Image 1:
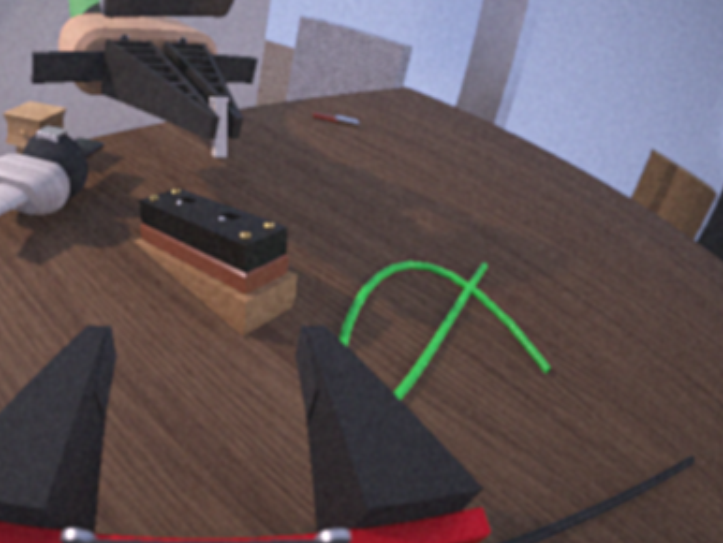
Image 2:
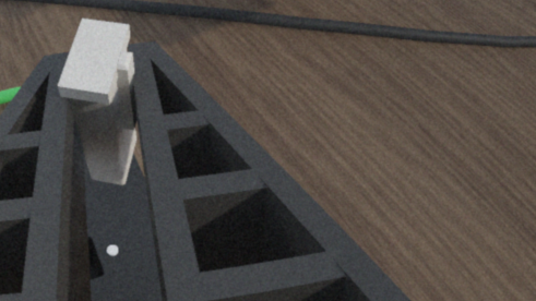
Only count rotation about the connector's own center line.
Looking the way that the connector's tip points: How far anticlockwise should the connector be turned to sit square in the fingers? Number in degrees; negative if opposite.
19
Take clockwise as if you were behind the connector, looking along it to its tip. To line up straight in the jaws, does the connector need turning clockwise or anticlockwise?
anticlockwise
